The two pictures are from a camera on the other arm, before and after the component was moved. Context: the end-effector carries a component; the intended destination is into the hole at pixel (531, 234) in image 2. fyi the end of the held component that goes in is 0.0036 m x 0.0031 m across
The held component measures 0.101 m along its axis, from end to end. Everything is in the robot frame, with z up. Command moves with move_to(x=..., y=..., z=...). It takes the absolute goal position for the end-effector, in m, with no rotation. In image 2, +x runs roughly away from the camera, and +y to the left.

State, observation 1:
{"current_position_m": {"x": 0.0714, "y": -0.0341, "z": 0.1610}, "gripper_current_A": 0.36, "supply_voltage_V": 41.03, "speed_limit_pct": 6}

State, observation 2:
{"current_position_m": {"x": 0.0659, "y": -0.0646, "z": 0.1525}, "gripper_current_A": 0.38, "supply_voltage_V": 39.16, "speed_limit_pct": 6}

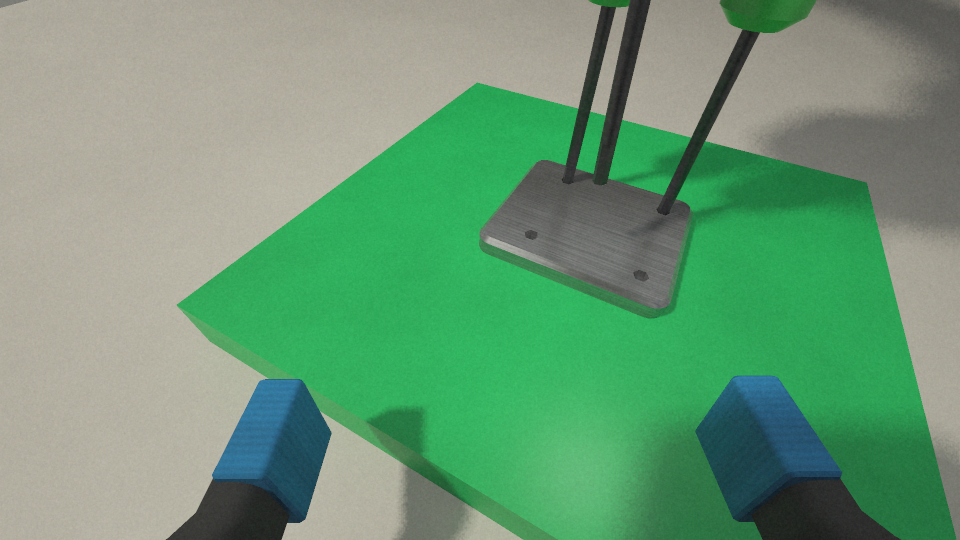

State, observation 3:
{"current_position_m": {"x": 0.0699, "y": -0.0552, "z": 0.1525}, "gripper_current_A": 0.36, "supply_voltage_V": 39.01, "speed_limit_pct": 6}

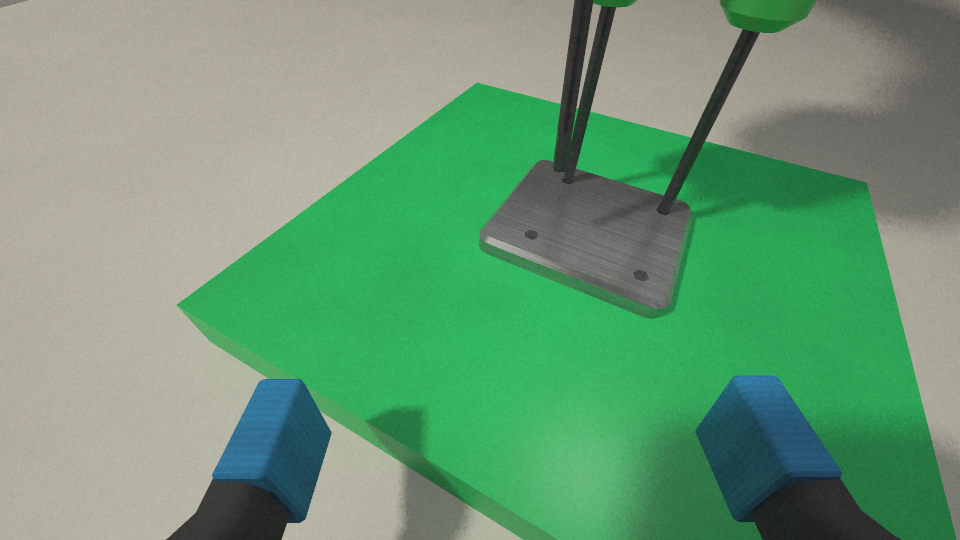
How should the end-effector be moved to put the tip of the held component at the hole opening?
move_to(x=0.0697, y=-0.0512, z=0.1305)

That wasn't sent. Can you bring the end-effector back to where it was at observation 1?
move_to(x=0.0714, y=-0.0341, z=0.1610)
